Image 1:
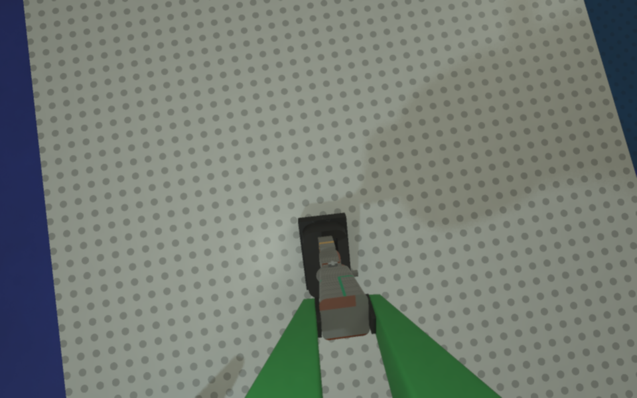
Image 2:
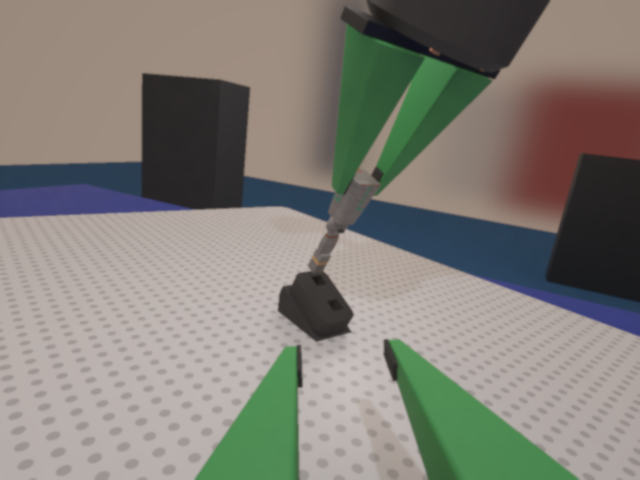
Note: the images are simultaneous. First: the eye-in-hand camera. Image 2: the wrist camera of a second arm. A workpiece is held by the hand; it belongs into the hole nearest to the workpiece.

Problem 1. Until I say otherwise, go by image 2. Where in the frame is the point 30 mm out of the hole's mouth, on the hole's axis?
(335,249)
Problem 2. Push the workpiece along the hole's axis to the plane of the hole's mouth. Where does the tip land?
(311,275)
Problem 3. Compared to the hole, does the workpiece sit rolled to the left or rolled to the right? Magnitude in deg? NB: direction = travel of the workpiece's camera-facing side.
1° left
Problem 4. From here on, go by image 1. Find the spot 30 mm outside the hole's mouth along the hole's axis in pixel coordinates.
(335,269)
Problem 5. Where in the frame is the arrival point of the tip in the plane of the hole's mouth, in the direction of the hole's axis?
(324,238)
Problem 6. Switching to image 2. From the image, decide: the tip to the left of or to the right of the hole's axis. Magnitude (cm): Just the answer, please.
0.6 cm left
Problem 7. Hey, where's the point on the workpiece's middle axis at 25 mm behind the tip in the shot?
(328,242)
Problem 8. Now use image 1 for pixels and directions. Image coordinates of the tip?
(325,242)
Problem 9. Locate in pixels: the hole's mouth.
(330,245)
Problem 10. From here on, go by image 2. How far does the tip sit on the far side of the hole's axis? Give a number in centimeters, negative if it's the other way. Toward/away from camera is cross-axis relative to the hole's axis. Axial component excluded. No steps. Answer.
0.1
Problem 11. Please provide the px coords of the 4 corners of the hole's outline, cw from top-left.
(310,276), (320,275), (326,284), (316,285)
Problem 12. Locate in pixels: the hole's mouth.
(318,280)
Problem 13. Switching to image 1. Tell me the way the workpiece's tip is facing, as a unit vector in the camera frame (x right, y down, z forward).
[-0.08, -0.28, 0.96]
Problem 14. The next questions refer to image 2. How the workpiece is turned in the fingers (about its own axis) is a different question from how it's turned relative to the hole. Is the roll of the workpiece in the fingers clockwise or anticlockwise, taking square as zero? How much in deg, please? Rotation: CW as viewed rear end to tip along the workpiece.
3° anticlockwise
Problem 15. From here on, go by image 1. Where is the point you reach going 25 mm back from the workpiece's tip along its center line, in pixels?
(330,260)
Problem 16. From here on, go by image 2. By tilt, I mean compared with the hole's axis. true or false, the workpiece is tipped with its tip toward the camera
true
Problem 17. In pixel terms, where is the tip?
(314,269)
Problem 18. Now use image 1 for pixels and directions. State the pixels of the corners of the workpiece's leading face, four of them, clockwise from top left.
(318,237), (331,235), (332,248), (319,249)
